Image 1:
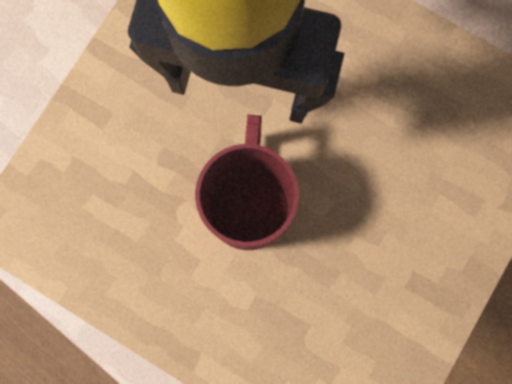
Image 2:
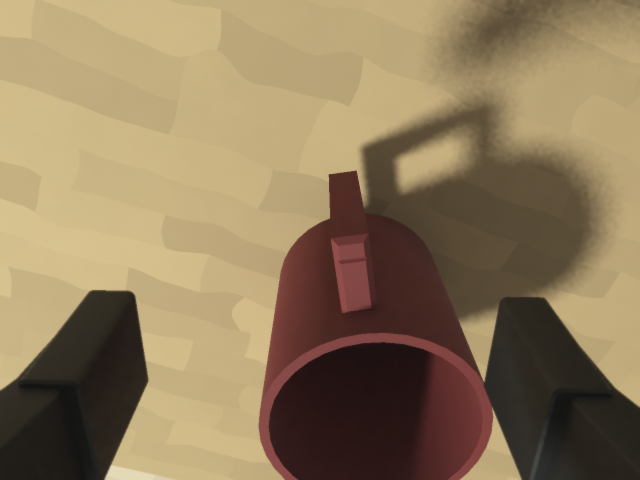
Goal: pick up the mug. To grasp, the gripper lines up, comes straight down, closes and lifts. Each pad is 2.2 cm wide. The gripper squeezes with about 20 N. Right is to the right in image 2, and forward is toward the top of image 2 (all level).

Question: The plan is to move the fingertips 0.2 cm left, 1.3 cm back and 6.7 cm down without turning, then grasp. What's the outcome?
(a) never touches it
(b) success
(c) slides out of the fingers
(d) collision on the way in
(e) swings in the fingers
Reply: b

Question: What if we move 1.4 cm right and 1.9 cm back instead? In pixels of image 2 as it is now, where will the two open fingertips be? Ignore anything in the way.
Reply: (212, 406) and (537, 411)

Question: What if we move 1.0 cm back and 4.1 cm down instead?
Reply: (190, 284) and (446, 288)

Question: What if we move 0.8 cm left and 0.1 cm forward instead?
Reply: (104, 335) and (453, 341)
